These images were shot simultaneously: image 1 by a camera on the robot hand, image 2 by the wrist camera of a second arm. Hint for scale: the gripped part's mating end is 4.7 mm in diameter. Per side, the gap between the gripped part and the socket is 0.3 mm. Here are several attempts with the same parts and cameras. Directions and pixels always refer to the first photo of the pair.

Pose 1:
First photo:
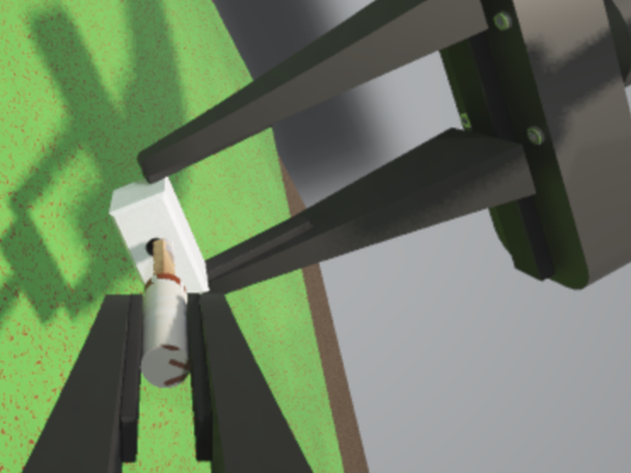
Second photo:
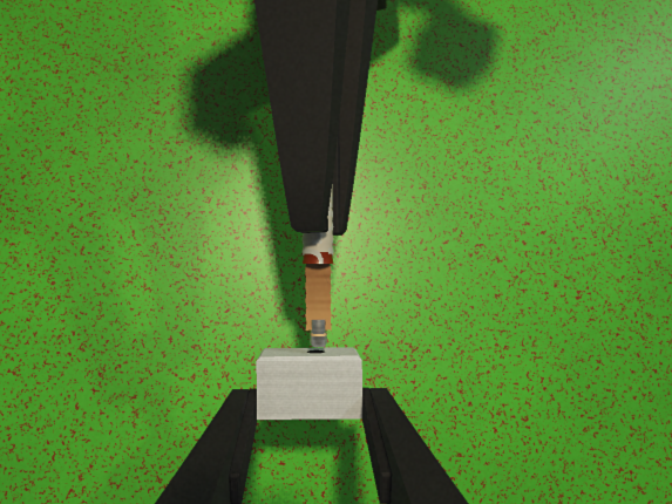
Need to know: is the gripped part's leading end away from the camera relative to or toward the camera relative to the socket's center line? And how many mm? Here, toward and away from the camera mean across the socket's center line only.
toward, 1.7 mm
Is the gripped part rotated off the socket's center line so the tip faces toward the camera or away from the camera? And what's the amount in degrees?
0°
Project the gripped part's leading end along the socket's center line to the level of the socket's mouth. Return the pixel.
(164, 241)

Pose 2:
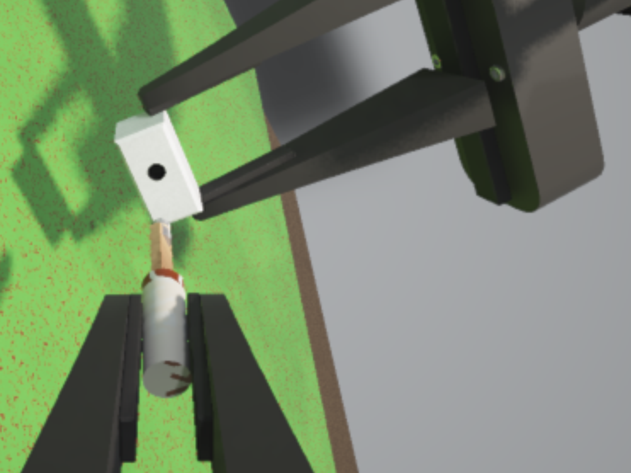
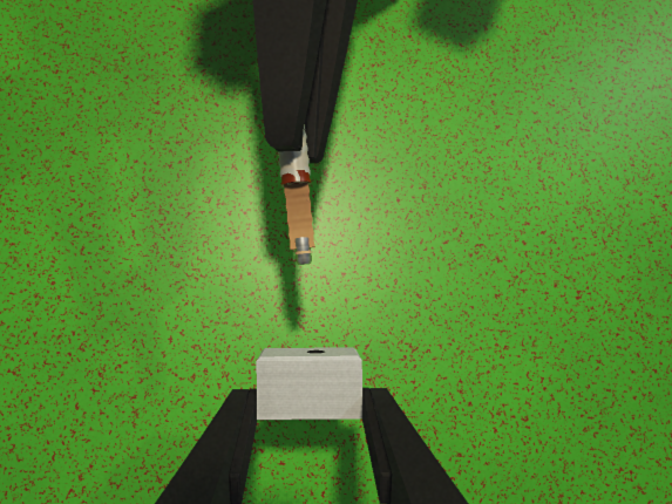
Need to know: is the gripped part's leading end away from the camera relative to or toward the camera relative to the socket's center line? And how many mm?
away, 3.2 mm
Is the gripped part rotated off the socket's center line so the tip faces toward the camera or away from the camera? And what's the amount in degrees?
toward, 6°
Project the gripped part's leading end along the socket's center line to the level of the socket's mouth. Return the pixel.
(158, 182)

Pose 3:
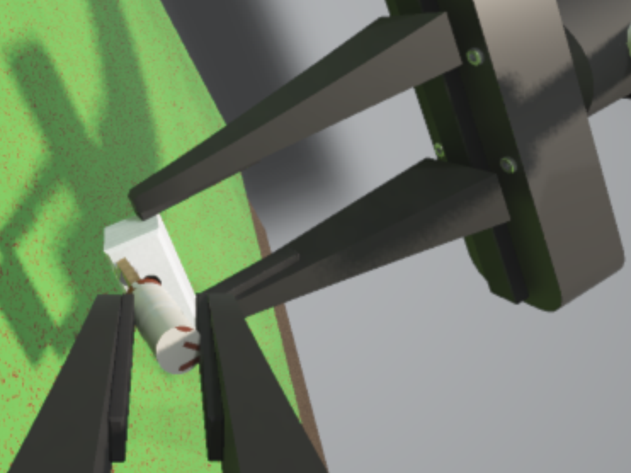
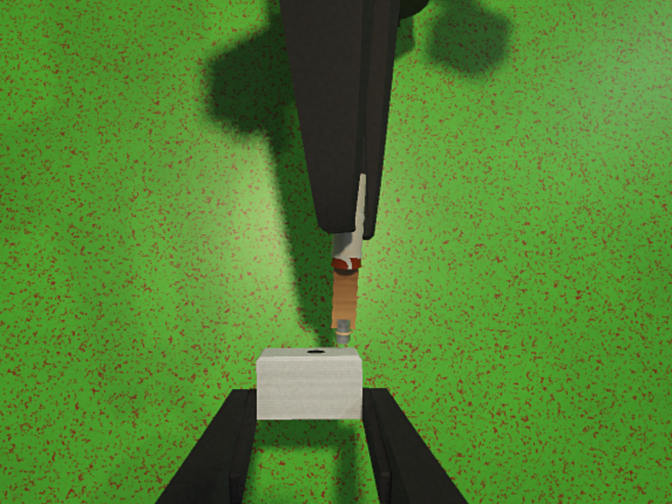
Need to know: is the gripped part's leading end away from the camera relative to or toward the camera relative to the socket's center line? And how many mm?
toward, 6.2 mm
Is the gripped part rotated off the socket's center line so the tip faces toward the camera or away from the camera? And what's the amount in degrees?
away, 6°
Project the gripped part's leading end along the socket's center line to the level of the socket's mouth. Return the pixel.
(122, 263)

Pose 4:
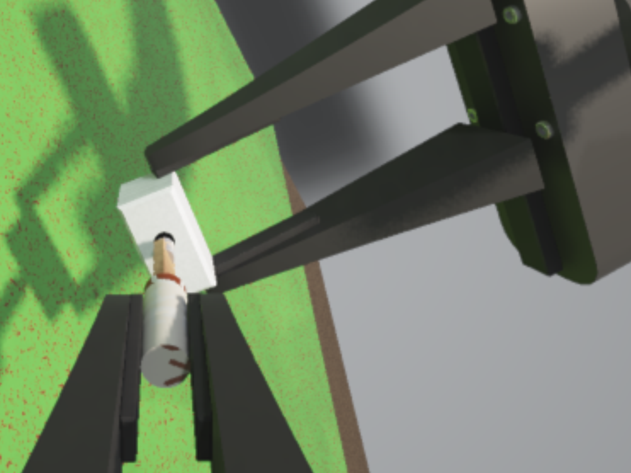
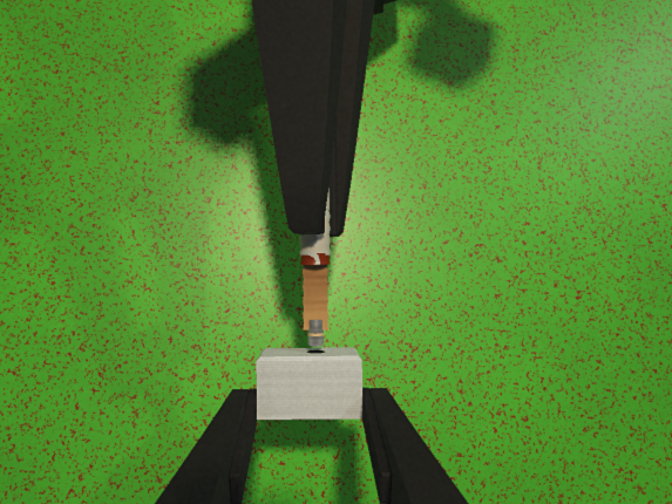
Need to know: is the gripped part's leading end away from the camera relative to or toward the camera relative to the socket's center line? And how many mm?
0.0 mm
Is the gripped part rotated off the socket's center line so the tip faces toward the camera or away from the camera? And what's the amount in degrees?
0°
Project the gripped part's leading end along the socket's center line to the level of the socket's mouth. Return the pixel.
(164, 241)

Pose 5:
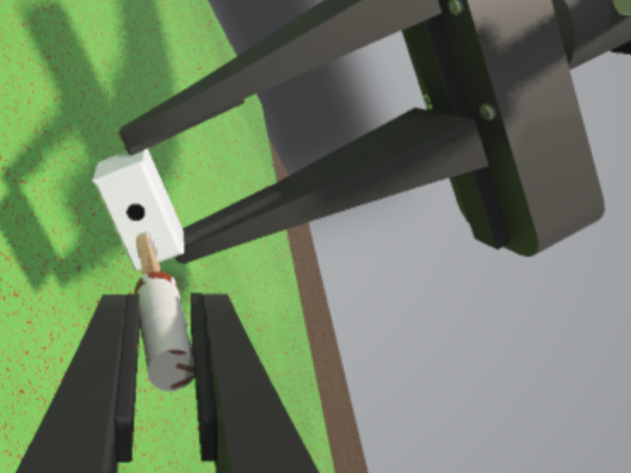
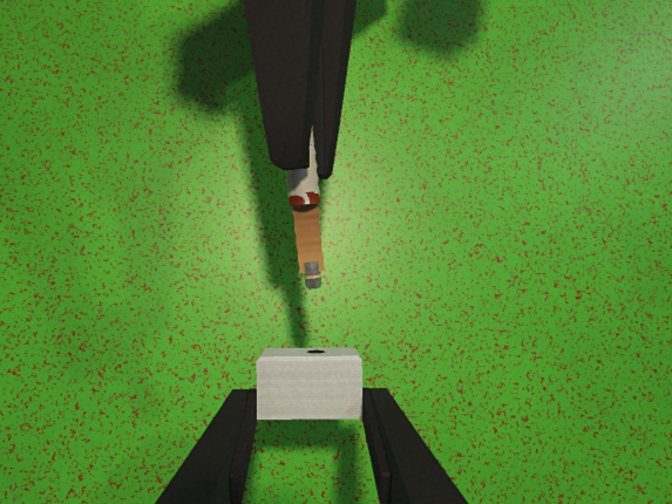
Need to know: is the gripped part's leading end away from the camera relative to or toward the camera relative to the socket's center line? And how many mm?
toward, 0.9 mm
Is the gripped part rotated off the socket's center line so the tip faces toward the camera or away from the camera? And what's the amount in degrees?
toward, 3°
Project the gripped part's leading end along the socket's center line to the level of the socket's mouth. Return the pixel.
(146, 209)

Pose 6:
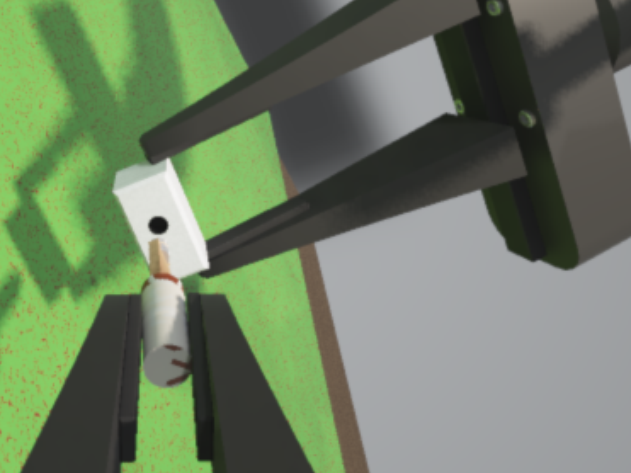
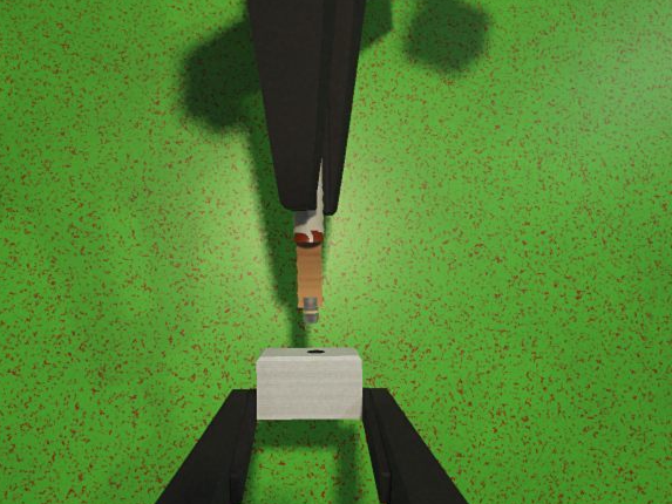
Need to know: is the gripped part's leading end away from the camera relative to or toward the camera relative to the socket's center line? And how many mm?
away, 1.5 mm
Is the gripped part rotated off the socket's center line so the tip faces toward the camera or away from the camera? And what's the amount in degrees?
0°
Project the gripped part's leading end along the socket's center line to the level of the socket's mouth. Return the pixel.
(158, 230)
